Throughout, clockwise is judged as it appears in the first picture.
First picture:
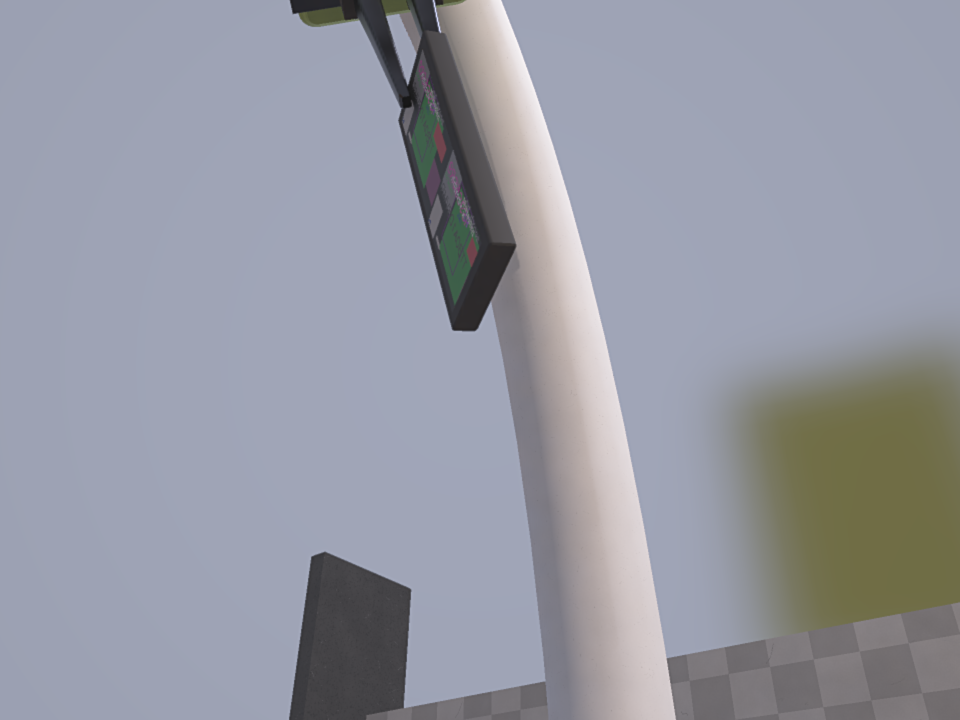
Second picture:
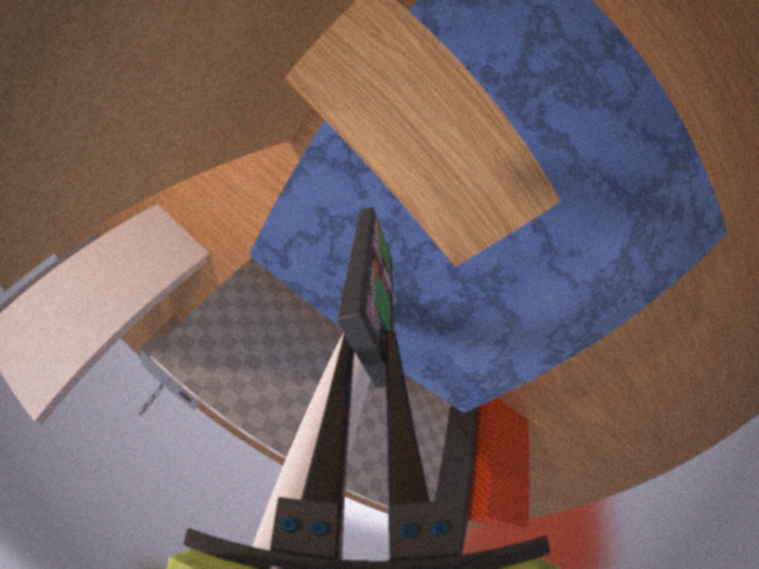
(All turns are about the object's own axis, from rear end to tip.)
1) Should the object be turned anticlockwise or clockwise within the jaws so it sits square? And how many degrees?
Anticlockwise, 19°

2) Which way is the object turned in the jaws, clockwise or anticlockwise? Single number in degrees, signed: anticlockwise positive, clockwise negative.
-19
